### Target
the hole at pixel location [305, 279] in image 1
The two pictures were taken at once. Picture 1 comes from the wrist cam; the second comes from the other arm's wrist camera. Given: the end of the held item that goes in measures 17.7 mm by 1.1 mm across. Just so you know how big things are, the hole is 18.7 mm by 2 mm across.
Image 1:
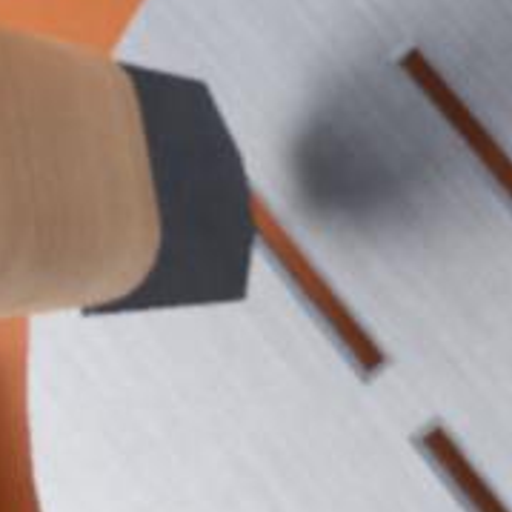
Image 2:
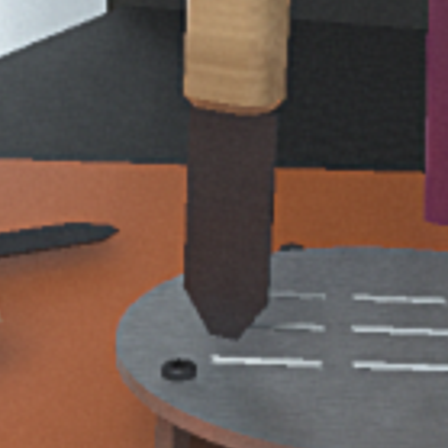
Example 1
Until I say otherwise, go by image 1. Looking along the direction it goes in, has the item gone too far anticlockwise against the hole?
No
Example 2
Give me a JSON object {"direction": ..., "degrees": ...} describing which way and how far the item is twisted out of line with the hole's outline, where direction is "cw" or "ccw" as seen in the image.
{"direction": "cw", "degrees": 28}
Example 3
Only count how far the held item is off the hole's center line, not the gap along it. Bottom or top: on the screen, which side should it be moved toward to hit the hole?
bottom
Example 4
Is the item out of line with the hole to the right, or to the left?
left
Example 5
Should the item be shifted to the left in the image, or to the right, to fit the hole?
It should be shifted to the right.
